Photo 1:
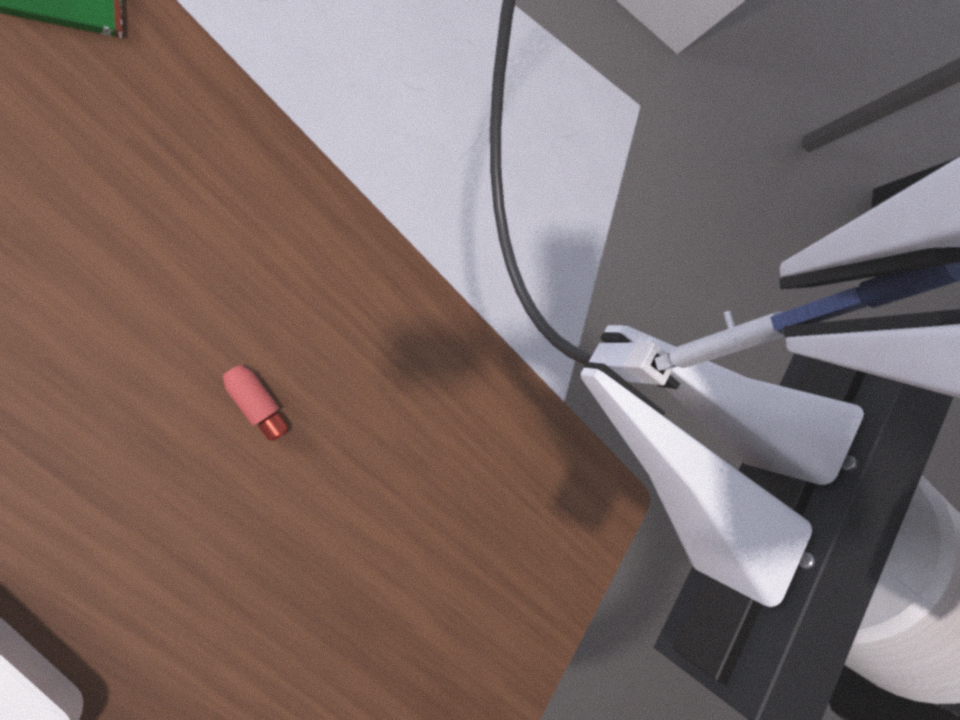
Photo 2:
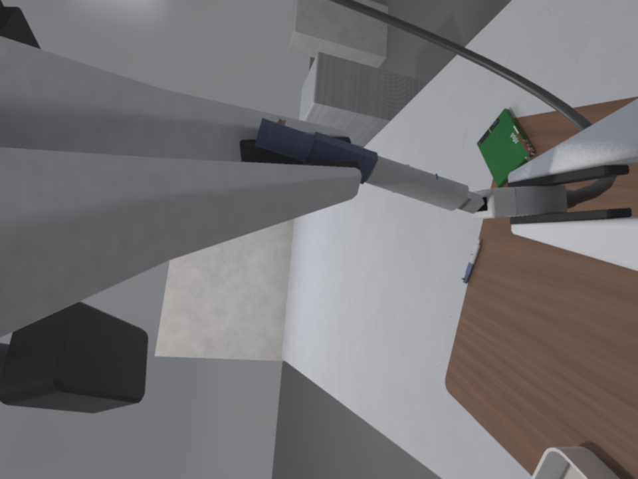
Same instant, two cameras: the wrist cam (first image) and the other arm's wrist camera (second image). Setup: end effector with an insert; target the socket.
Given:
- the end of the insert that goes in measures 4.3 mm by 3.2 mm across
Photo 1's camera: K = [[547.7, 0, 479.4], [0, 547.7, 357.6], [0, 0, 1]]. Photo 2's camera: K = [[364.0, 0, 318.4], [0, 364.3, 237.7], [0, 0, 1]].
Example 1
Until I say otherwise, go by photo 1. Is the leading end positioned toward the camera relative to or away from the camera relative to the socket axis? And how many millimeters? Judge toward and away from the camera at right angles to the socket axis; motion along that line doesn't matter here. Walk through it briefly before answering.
Photo 1: leading end at (662,363), socket at (659,364)
Photo 2: leading end at (477,204), socket at (480,204)
Let g be the gap along the axis, d the offset away from photo 1's camera, and s the offset downward in photo 1
s ≈ -0.1 mm
In photo 1 it looks 0.5 mm out along the axis: 0.64 g + 0.77 d = 0.5
In photo 2 it looks 0.8 mm out along the axis: 0.78 g - 0.53 d - 0.34 s = 0.8
Solving: g = 0.9 mm, d = -0.1 mm
Answer: Toward, 0.1 mm
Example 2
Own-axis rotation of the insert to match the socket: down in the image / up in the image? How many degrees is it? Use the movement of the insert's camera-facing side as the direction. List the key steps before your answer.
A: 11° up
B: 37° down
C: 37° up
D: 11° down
Across its leading end, its midline runs from (660,357) to (663,370)
Matched to the socket, that would run from (663,358) to (660,369)
So it's rolled about 37° down in the image
Answer: C
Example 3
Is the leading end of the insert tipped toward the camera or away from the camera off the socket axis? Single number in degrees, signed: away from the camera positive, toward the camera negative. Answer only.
-9
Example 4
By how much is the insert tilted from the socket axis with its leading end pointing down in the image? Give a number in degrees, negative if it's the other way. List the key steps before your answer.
Leading end at (662,363)
50 mm back along its center line: (888,288)
If it were straight, that would be at (872,373)
The difference has a component of 88.7 px up in the image
At about 6.02 px/mm, that's 88.7 / 6.02 = 14.7 mm
Its back end leans asin(14.7 / 50) = 17° that way, so its leading end points down in the image
Answer: 17
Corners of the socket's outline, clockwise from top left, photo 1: (656,352), (669,362), (663,375), (649,365)
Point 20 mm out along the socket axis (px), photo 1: (722,366)
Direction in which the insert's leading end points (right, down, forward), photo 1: [-0.50, 0.27, 0.82]
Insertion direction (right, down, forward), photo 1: [-0.37, -0.02, 0.93]
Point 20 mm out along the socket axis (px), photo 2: (413,208)
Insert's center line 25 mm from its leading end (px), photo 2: (393,176)
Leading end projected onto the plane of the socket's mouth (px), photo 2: (480,204)
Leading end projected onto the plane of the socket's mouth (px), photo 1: (659,363)
